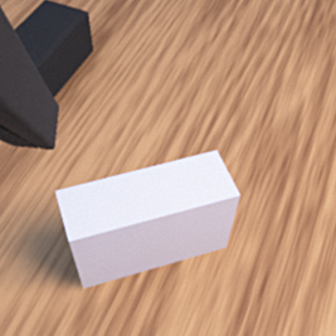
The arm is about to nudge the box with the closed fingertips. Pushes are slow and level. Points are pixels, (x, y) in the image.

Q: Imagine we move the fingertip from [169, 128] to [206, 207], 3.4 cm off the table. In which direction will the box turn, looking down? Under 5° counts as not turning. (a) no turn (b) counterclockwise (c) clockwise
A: c
